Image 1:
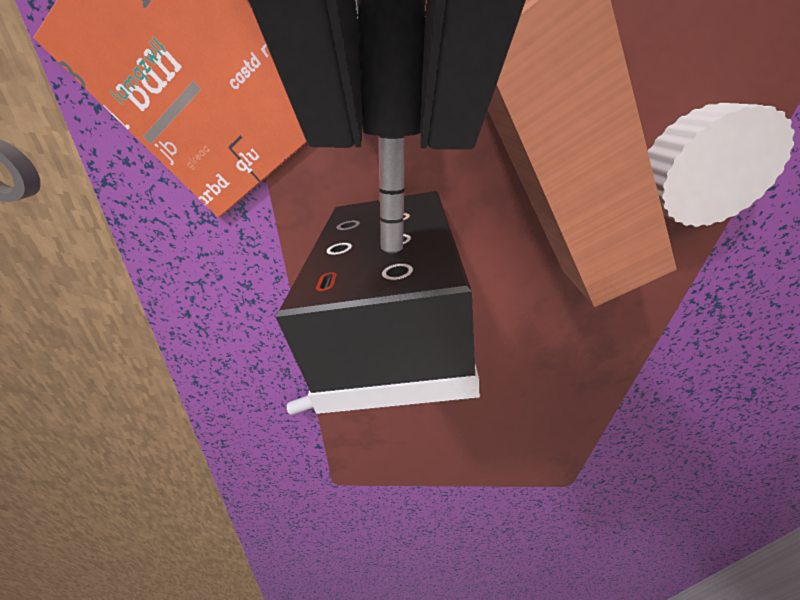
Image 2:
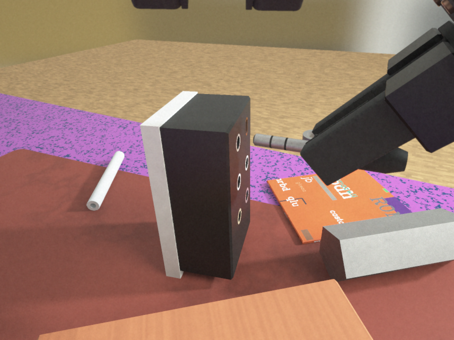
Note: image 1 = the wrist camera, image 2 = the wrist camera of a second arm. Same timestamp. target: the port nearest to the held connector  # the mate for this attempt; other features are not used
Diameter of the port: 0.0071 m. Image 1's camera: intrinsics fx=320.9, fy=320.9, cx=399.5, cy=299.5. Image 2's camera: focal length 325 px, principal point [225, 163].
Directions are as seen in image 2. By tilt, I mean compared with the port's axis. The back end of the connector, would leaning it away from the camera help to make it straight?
Yes
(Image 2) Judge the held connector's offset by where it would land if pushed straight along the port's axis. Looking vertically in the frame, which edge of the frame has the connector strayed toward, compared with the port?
The top edge
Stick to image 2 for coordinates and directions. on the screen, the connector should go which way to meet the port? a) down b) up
a
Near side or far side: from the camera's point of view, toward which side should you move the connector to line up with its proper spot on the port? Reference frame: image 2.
Far side
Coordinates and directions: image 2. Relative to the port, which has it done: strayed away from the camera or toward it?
toward
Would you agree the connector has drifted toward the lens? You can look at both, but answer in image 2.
Yes
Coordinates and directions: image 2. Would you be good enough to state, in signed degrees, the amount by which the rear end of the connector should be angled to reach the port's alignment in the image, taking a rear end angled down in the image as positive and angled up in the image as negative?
-3.9°
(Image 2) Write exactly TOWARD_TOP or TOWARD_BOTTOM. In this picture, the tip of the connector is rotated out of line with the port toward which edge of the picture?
TOWARD_TOP
